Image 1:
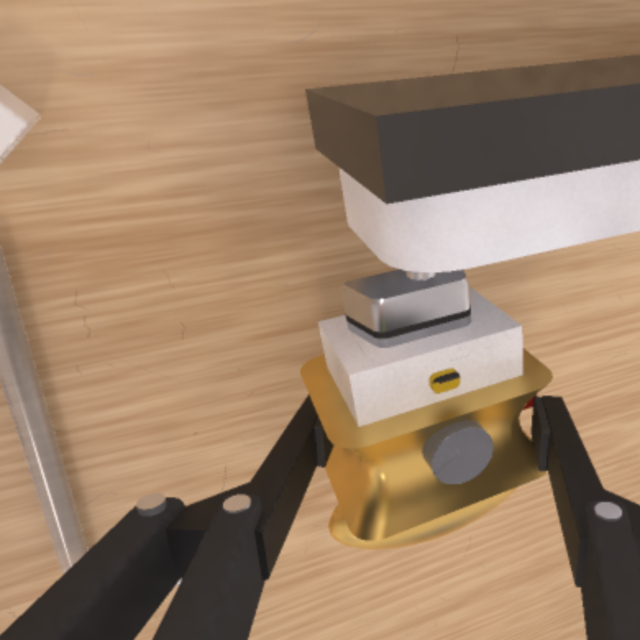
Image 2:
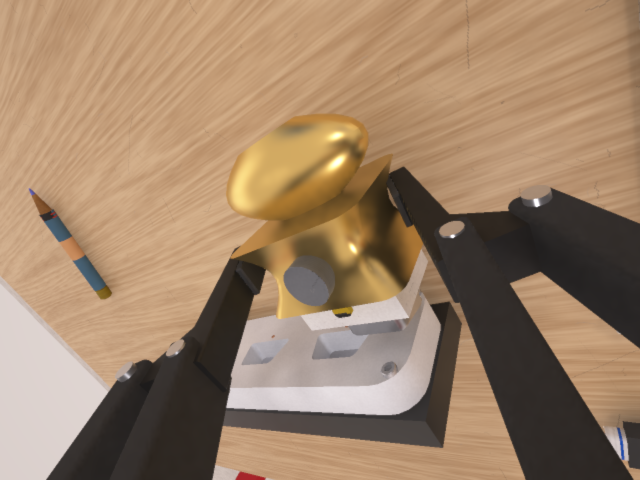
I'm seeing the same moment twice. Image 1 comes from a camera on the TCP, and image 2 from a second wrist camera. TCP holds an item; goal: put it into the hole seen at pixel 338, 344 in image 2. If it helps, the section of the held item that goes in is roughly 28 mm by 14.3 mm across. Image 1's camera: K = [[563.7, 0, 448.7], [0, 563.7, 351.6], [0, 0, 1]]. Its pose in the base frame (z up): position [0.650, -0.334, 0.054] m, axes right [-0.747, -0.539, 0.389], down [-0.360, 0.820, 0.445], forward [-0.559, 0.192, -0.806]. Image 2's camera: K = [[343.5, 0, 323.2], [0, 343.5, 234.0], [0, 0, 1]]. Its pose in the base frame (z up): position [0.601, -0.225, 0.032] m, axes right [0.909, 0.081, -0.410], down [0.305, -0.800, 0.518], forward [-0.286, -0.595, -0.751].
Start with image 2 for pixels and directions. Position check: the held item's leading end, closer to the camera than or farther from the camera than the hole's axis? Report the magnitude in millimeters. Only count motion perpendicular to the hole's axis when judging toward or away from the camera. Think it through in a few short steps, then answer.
Image 2: leading end at [383, 319], hole at [338, 344]
Image 1: leading end at [411, 278], hole at [520, 217]
Let g be the gap along the axis, d the offset away from image 2's camera, and s the offset to the right in image 2
s ≈ 19.5 mm
In image 2 it looks -2.8 mm out along the axis: 0.85 g + 0.53 d - 0.04 s = -2.8
In image 1 it looks 12.0 mm out along the axis: 0.95 g - 0.29 d - 0.07 s = 12.0
Solving: g = 8.7 mm, d = -17.7 mm
Answer: closer, 17.7 mm
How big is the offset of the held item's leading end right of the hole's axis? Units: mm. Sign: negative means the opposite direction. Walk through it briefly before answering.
Leading end at [383, 319], hole at [338, 344]
Gap along the axis ≈ 8.7 mm
Pushed straight in, it lands at [395, 337]
Its miss has a component of 51.0 px right
Scale that way ≈ 2.62 px/mm
Offset = 51.0 / 2.62 = 19.5 mm
Answer: 19.5
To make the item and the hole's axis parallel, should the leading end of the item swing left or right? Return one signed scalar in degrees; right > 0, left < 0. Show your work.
Leading end at [383, 319]
50 mm back along its center line: [307, 202]
If it were straight, that would be at [308, 201]
The difference has a component of 2.3 px left
At about 3.18 px/mm, that's 2.3 / 3.18 = 0.7 mm
Its tail end leans asin(0.7 / 50) = 1° that way, so its leading end points right
Answer: -1
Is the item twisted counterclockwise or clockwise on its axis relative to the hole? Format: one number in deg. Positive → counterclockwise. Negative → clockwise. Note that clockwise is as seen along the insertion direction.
-1
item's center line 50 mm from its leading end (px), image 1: [431, 460]
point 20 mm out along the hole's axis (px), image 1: [520, 300]
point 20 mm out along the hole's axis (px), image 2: [312, 306]
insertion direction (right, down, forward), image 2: [0.52, 0.81, 0.28]
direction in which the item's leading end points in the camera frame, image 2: [0.53, 0.80, 0.28]
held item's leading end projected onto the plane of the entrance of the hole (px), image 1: [407, 239]
